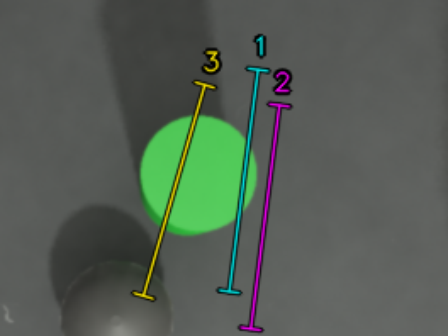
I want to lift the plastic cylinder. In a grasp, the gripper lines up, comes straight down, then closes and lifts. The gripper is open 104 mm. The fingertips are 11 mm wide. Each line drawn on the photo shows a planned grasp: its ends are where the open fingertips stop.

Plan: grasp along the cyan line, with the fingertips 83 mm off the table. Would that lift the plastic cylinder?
No.
